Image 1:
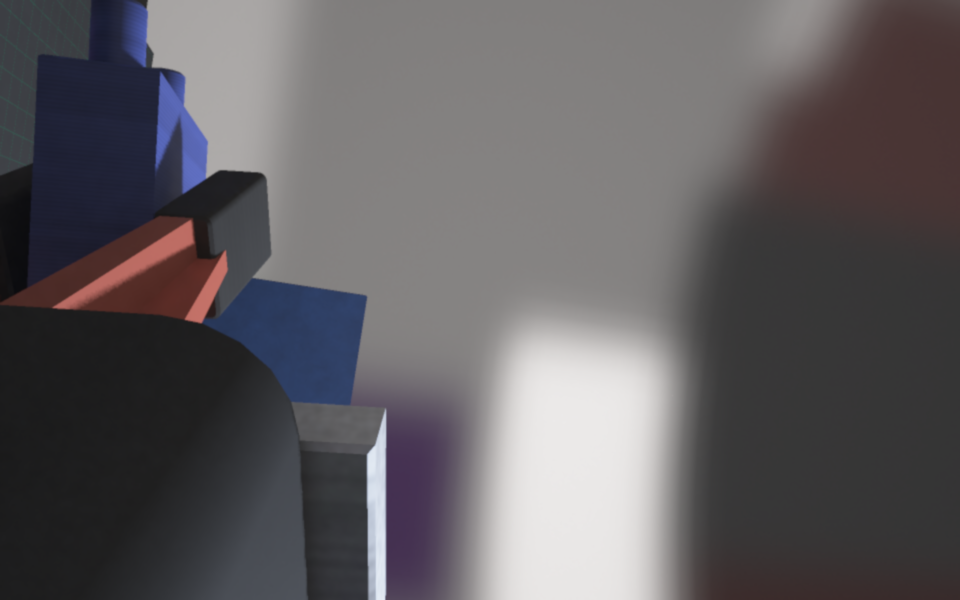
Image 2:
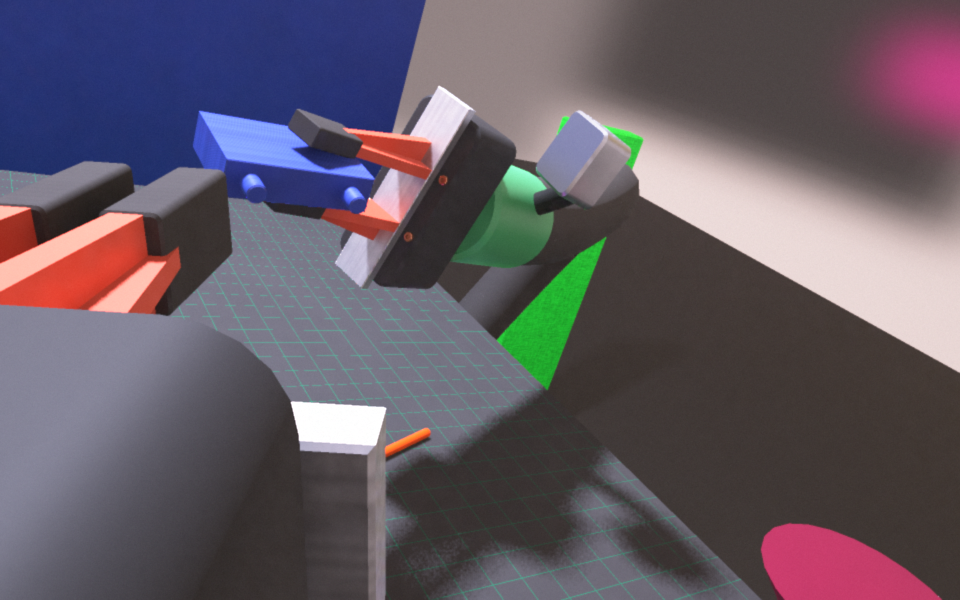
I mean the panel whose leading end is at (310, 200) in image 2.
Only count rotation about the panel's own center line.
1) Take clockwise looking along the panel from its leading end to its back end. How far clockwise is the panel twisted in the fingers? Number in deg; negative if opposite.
-15
